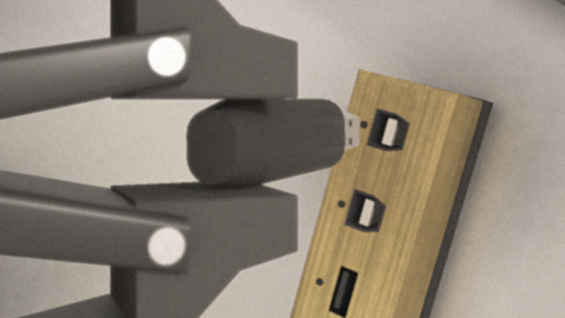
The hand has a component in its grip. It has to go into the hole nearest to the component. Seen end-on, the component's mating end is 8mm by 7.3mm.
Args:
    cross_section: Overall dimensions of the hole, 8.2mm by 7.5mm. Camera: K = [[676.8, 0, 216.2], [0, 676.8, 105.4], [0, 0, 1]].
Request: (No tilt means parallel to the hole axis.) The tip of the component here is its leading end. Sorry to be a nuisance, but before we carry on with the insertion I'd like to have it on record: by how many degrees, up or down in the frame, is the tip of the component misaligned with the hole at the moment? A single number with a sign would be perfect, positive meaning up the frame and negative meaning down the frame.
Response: +4°
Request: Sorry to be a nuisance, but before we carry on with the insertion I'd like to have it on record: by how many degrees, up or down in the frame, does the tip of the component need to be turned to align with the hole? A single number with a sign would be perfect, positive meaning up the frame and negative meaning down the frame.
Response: -4°
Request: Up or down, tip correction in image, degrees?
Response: Down 4°
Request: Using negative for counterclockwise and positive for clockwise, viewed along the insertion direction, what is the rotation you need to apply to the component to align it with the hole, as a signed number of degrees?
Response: +15°
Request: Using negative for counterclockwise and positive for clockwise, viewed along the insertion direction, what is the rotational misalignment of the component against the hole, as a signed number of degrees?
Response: -15°
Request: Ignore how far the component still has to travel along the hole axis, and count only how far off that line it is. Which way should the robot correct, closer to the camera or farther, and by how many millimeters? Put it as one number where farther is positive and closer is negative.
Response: +0.8 mm
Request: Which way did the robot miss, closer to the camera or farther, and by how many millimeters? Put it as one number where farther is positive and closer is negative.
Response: -0.8 mm
